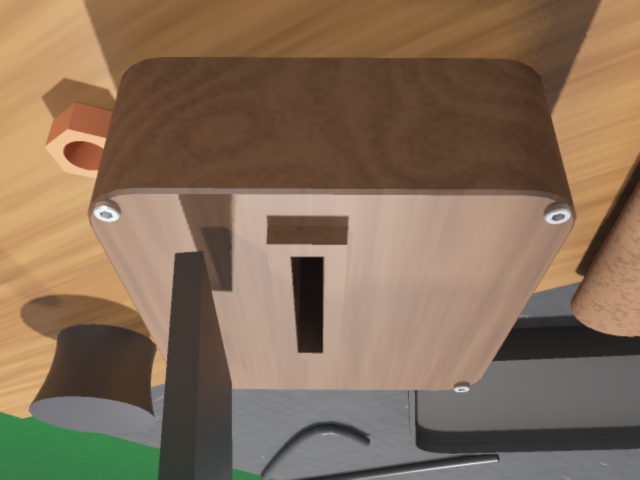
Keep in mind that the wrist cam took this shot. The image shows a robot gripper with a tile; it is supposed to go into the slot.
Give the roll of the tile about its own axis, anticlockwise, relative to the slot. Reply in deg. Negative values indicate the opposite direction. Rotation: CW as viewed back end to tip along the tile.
0

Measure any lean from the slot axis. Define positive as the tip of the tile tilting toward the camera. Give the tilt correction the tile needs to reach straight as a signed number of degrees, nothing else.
10

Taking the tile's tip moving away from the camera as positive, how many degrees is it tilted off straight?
10°

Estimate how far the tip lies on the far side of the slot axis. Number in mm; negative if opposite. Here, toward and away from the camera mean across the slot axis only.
-8.7

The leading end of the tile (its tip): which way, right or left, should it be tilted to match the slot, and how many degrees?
Right, 5°

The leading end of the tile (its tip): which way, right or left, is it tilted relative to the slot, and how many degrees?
Left, 5°
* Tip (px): (207, 326)
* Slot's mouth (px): (309, 311)
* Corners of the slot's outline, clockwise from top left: (290, 256), (323, 257), (322, 353), (298, 352)
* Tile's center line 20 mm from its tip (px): (204, 414)
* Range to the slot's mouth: 14.7 cm
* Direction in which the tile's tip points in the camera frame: [-0.10, -0.74, 0.67]
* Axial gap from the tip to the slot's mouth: 8.8 mm
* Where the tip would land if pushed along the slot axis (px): (211, 288)
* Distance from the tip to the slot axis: 23.6 mm
